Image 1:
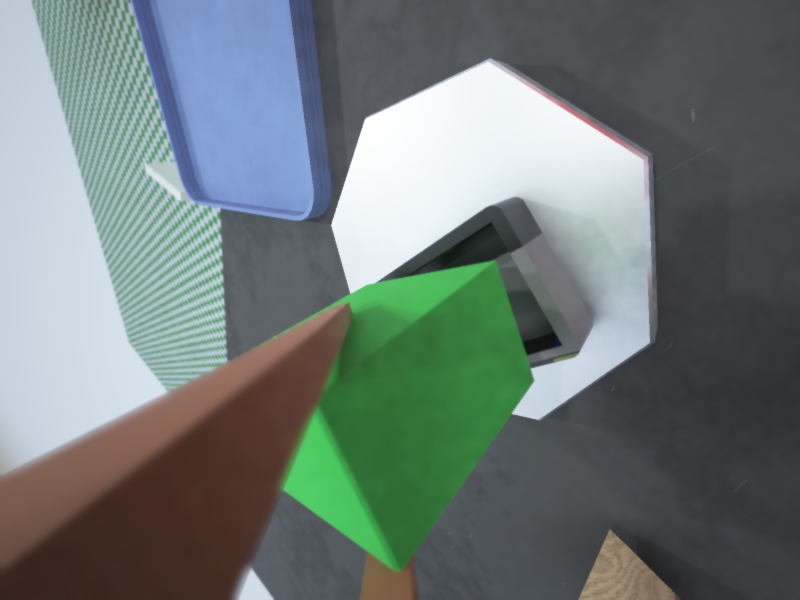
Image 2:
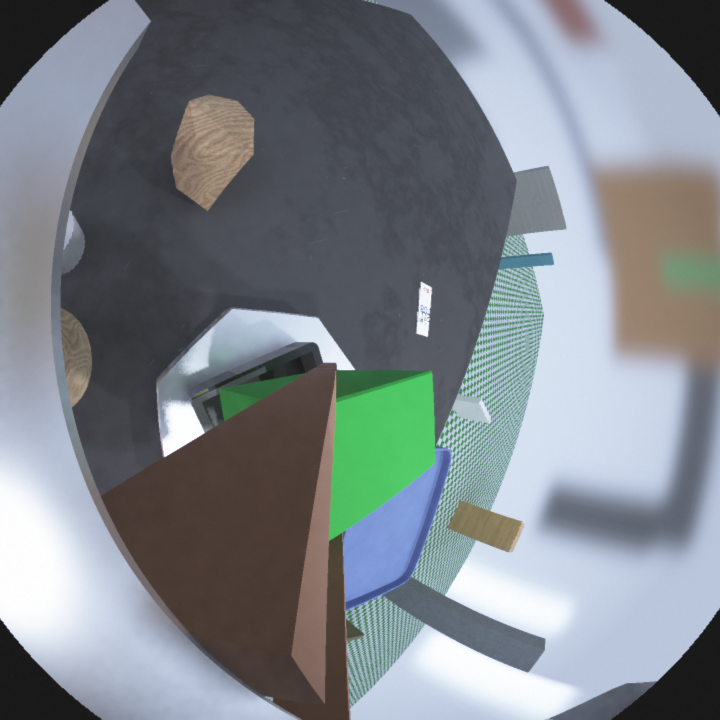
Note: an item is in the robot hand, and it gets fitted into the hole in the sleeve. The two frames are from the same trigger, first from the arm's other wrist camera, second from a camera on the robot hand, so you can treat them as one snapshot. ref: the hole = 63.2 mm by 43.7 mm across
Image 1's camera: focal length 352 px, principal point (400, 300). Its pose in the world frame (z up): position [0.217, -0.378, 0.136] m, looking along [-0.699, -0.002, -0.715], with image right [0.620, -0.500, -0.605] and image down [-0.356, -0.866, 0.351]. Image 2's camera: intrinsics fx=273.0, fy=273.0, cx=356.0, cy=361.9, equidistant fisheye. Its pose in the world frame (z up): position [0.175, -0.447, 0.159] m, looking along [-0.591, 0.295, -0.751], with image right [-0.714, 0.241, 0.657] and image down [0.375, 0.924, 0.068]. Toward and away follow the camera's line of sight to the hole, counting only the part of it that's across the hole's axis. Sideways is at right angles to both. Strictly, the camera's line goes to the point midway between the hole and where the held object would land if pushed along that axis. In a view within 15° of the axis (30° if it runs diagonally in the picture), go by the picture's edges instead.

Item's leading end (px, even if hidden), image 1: (440, 325)
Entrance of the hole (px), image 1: (452, 317)
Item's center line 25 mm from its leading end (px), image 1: (394, 363)
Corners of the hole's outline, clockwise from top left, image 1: (373, 296), (491, 221), (562, 345), (424, 384)
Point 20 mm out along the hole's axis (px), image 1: (421, 340)
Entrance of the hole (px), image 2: (275, 413)
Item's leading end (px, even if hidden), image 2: (282, 418)
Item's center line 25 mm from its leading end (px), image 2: (313, 427)
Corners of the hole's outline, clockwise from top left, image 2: (201, 402), (312, 351), (334, 420), (240, 478)
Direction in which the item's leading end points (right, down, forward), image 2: [-0.72, 0.01, 0.70]
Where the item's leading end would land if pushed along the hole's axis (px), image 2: (275, 414)
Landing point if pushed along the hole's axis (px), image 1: (451, 316)

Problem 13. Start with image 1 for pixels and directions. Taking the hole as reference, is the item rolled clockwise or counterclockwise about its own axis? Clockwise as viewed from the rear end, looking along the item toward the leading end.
Clockwise

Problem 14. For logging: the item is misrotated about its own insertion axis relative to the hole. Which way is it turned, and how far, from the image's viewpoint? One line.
clockwise 15 degrees

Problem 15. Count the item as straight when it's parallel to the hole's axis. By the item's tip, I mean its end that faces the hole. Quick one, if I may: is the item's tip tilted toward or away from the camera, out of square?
Toward

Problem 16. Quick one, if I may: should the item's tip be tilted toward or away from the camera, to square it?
Away

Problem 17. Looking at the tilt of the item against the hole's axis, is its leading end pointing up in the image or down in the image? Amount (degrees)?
Up, 1°

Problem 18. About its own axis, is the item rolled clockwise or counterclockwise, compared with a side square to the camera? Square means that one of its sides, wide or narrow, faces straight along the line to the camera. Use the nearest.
Clockwise
